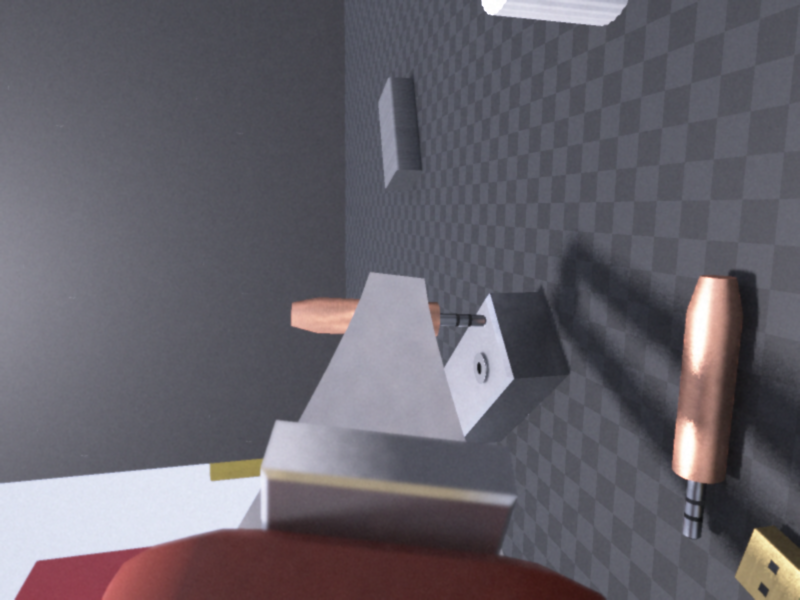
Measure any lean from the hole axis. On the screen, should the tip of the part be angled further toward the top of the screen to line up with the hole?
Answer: Yes
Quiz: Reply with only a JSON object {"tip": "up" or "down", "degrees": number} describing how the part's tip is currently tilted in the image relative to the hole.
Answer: {"tip": "down", "degrees": 5}
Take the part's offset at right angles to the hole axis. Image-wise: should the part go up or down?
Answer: Down
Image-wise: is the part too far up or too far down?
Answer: Too far up
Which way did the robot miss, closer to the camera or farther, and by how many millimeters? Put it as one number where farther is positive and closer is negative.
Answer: -22 mm
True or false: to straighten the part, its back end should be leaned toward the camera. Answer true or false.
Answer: true
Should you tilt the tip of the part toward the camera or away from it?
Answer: away
